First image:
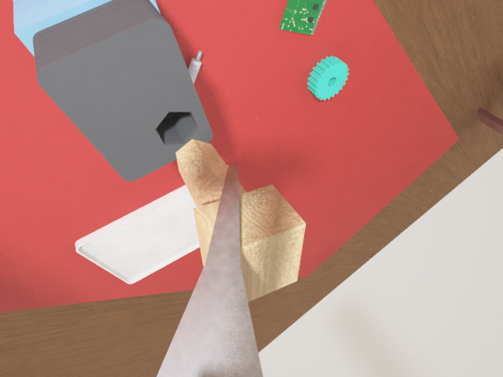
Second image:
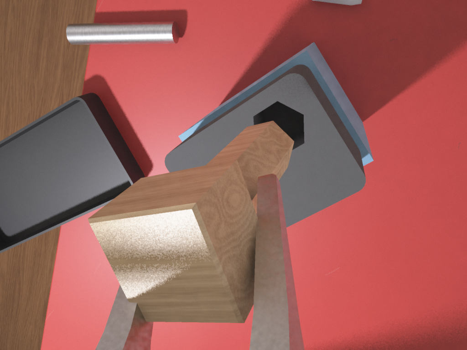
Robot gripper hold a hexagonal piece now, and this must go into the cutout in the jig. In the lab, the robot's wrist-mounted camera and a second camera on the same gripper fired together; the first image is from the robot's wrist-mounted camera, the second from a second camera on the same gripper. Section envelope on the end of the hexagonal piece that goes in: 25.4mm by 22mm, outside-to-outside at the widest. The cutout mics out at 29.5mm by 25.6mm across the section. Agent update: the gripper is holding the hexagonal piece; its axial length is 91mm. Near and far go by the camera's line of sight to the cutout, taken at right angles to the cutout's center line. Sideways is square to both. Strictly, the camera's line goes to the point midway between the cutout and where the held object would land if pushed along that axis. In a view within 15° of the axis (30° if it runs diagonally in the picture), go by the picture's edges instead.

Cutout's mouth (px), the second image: (278, 129)
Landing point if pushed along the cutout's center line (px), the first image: (178, 127)
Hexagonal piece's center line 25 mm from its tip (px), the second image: (248, 169)
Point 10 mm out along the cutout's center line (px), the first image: (182, 137)
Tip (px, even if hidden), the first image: (194, 157)
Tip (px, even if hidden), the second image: (267, 146)
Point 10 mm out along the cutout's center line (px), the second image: (276, 134)

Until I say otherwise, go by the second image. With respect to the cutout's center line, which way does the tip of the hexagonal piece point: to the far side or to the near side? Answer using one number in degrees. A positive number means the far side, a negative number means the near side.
-9

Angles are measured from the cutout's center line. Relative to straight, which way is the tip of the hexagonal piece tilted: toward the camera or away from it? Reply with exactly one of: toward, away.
toward

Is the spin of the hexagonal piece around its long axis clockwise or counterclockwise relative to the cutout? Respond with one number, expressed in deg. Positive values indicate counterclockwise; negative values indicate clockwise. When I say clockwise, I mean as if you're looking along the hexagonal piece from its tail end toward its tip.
-16
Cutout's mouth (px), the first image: (177, 128)
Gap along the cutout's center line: 0.0315 m

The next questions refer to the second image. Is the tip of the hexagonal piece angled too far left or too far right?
Too far right
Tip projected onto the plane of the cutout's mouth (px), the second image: (276, 129)
